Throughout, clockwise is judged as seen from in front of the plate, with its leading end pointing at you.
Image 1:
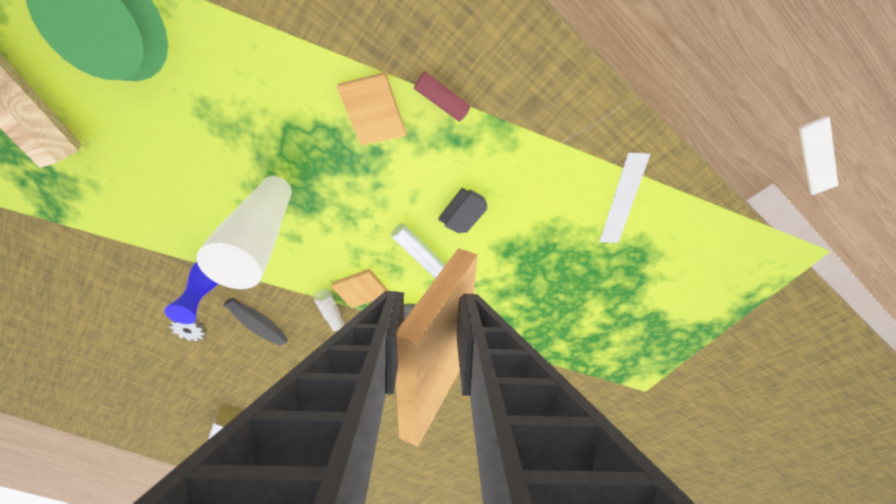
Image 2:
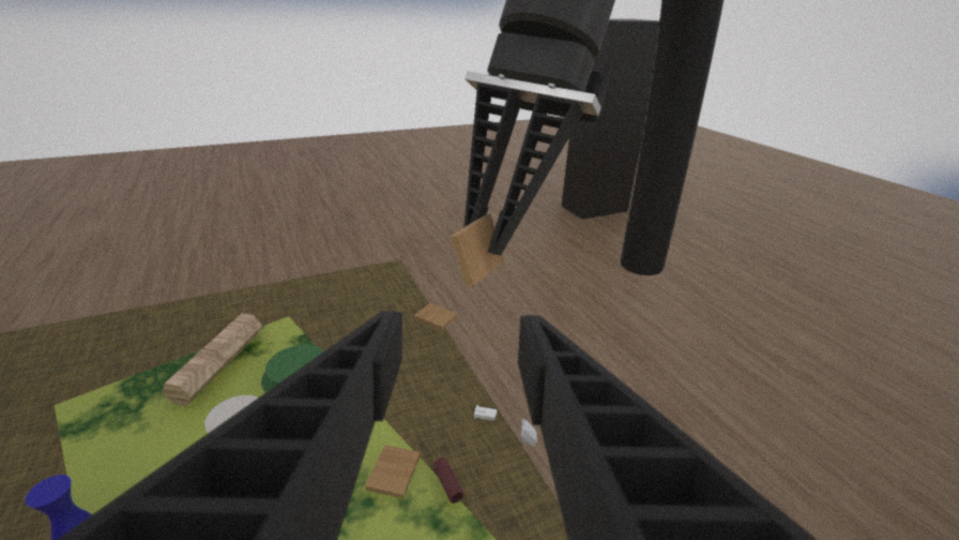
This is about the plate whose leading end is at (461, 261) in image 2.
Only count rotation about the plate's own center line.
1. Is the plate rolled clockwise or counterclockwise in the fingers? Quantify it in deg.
25.6° counterclockwise
